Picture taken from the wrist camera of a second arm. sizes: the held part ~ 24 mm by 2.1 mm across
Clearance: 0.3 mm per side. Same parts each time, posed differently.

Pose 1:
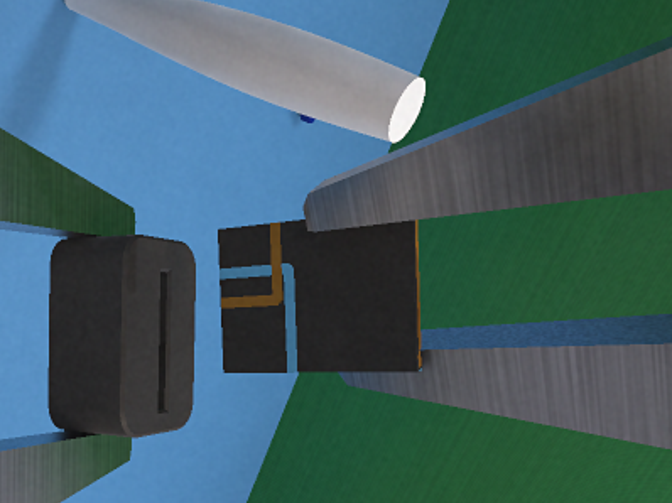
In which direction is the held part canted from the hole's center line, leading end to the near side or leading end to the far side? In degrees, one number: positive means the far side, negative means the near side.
1
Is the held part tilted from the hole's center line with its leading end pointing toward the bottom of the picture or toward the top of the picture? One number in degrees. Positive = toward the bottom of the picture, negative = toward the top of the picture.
3
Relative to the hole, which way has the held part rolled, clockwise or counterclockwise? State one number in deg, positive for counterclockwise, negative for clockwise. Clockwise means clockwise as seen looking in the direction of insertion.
2
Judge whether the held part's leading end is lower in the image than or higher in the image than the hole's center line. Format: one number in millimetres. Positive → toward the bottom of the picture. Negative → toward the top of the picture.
-7.1
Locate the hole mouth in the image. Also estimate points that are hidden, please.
(164, 341)
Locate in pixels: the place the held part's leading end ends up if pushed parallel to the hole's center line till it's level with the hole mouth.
(163, 301)

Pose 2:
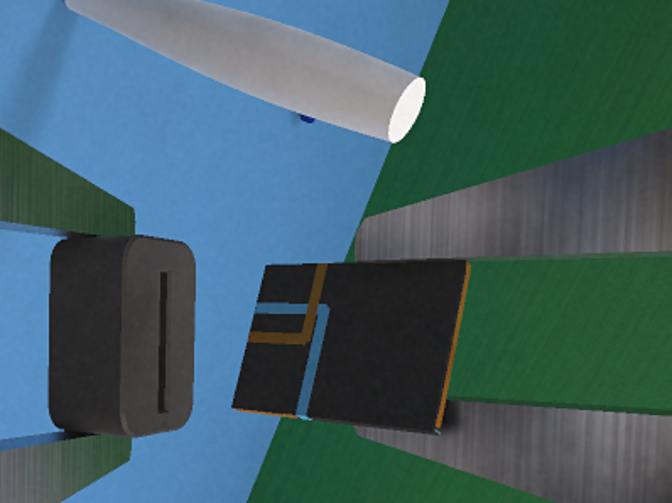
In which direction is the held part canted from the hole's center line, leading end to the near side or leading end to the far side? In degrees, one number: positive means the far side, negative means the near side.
9
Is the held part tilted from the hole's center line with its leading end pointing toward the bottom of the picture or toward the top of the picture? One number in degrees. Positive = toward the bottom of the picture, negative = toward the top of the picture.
-1
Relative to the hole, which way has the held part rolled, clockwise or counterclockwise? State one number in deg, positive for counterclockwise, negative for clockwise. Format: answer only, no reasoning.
-20
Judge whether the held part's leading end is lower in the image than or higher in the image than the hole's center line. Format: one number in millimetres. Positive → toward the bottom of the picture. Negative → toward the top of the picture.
-1.1
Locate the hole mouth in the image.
(164, 341)
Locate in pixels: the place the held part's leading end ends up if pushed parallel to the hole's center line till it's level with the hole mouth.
(148, 334)

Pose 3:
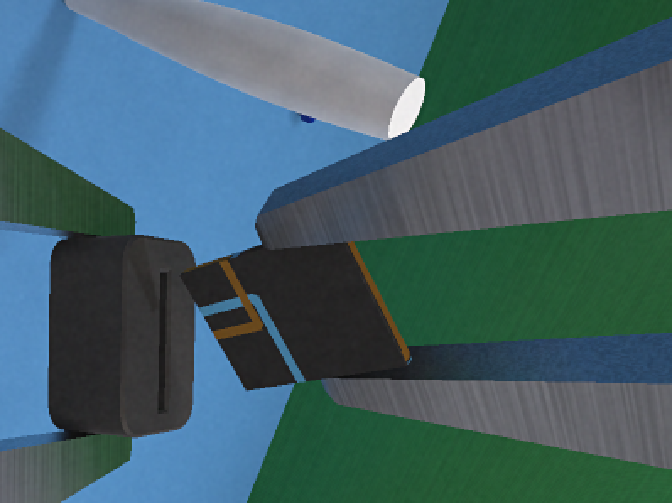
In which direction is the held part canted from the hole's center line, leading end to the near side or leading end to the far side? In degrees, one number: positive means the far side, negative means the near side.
16
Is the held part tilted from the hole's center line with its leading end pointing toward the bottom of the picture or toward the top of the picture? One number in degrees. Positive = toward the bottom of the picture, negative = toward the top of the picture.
11
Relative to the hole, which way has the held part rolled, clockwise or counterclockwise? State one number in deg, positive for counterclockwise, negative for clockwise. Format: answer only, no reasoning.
31
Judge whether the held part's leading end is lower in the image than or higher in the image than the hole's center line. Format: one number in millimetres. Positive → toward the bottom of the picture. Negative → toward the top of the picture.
-2.0
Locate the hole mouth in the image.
(164, 341)
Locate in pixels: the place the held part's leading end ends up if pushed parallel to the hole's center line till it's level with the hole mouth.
(170, 330)
